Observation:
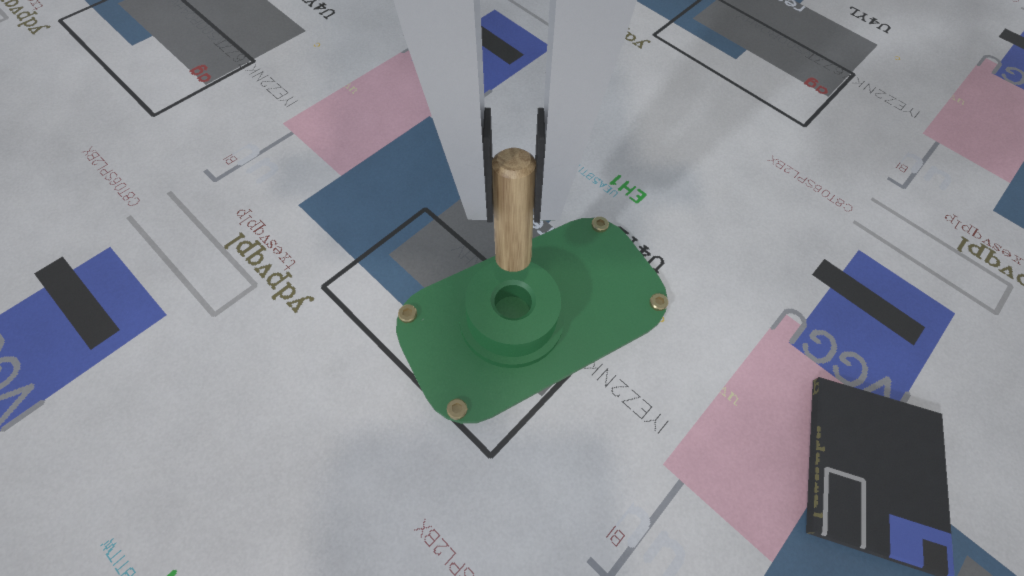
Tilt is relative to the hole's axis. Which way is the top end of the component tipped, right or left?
It's tipped left.
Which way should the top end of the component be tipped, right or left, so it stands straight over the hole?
It should be tipped right.
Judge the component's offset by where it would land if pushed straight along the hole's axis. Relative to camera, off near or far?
Far
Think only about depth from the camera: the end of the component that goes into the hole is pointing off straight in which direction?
Toward the camera
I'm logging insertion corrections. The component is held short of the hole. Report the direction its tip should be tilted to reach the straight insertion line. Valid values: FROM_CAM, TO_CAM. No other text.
FROM_CAM
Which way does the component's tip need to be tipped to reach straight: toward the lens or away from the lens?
Away from the lens, by 6°.
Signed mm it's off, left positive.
1.0 mm
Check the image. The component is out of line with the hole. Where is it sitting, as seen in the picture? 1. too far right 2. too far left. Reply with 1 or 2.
2
